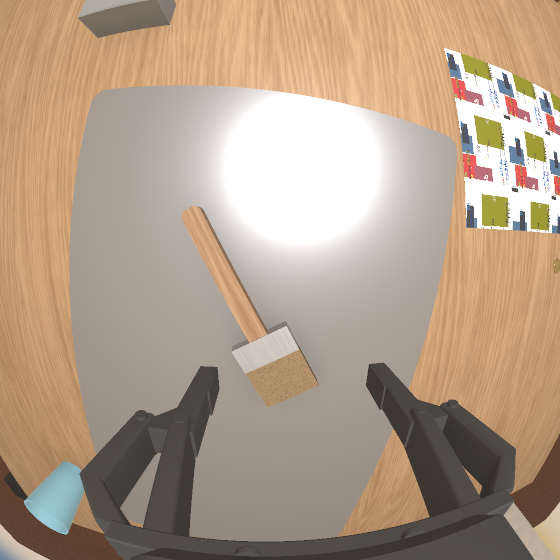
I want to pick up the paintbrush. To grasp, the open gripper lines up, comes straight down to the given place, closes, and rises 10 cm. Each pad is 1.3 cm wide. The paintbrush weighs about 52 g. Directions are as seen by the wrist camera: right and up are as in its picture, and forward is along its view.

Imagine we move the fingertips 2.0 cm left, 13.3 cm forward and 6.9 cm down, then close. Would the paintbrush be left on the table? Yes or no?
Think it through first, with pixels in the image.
Open fingertips: [229, 397] and [304, 397]
Their height above the table: 0.9 cm
Way in: clear.
The fingers overlap it by 0.3 cm from their tips.
They meet a corner or a slope.
That's too steep for friction to hold.
Answer: Yes

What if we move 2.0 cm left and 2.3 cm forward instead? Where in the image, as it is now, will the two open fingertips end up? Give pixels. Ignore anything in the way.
[194, 363] and [323, 363]

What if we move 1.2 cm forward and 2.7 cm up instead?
[221, 321] and [363, 319]

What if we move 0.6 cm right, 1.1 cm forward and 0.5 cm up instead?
[232, 362] and [371, 359]

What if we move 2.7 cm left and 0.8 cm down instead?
[169, 388] and [315, 391]

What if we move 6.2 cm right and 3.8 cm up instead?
[347, 302] and [470, 299]

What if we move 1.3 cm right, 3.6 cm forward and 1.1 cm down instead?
[251, 375] and [368, 371]

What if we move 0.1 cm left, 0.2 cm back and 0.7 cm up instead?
[214, 366] and [366, 363]

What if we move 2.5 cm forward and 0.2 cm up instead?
[227, 361] and [355, 359]
